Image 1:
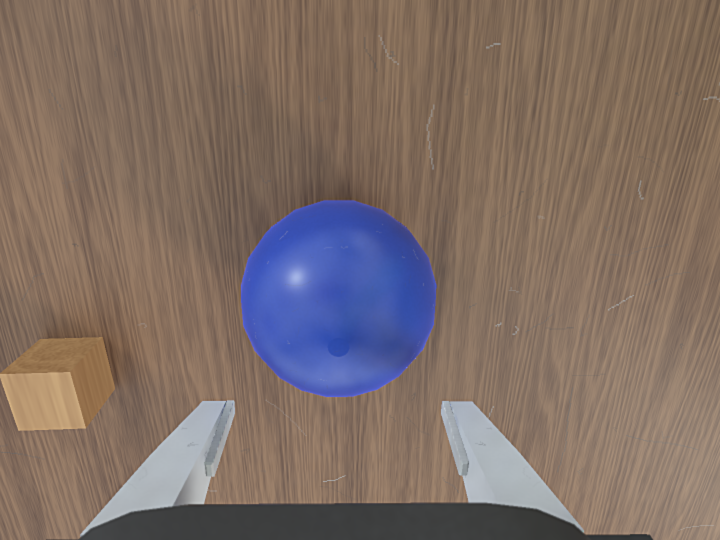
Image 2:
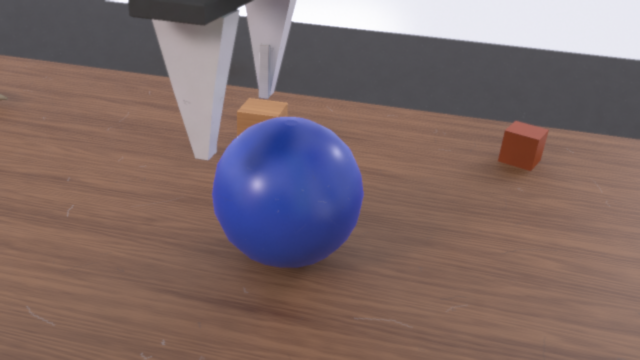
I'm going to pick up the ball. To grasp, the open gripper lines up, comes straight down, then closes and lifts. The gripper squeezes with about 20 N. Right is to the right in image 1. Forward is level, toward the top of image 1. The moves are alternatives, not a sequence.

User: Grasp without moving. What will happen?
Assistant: The fingers miss it, and close on air.

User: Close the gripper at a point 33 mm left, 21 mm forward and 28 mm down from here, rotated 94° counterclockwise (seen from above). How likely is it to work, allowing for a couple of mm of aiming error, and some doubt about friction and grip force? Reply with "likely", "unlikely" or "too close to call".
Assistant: unlikely
